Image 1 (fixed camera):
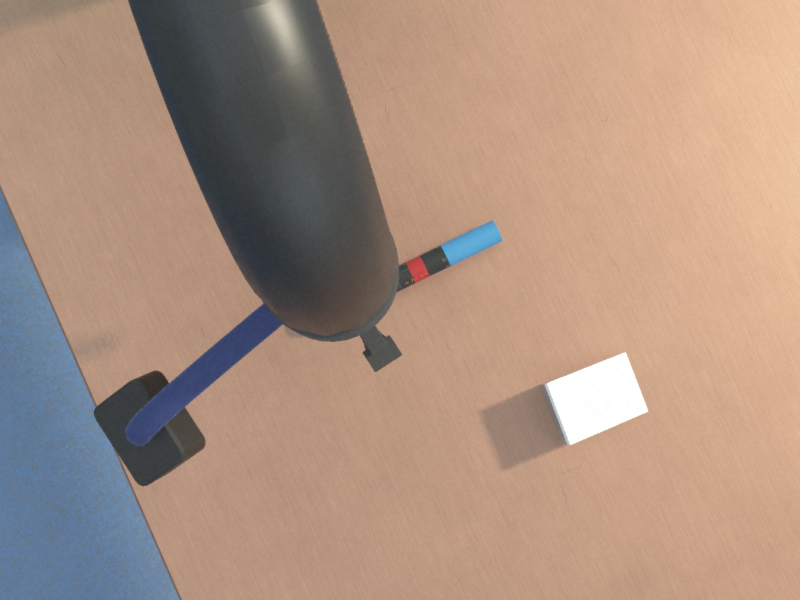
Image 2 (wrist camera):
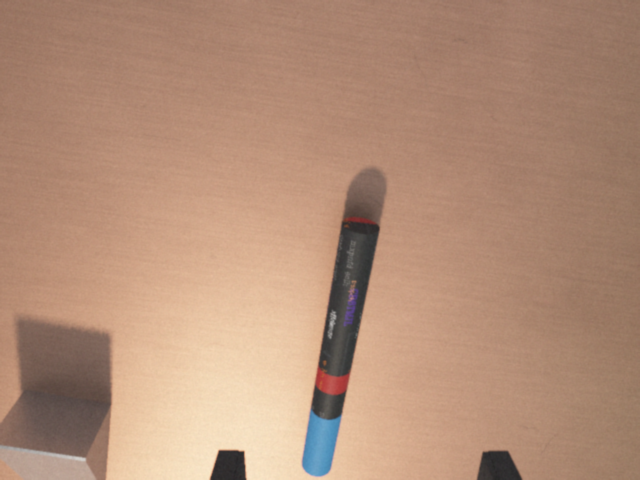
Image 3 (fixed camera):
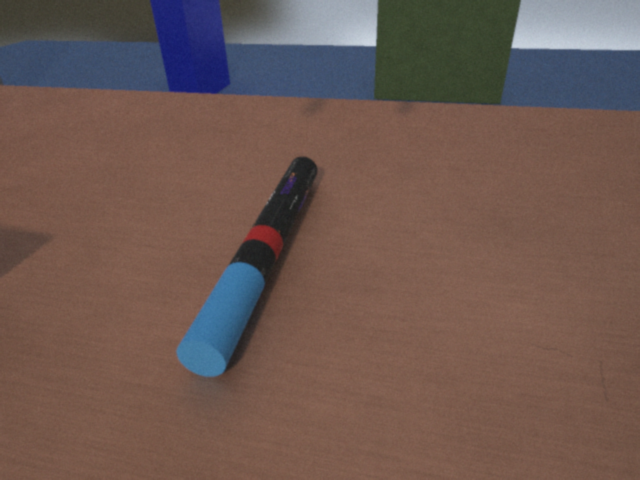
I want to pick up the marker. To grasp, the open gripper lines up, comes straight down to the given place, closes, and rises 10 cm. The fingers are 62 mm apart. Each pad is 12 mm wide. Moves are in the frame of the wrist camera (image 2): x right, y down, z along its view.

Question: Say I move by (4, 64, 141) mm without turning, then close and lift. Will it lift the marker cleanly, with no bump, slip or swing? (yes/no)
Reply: no

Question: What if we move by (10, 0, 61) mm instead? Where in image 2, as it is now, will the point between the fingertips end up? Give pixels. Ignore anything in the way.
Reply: (376, 396)

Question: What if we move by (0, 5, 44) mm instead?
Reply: (352, 425)

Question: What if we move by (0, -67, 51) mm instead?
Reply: (351, 221)
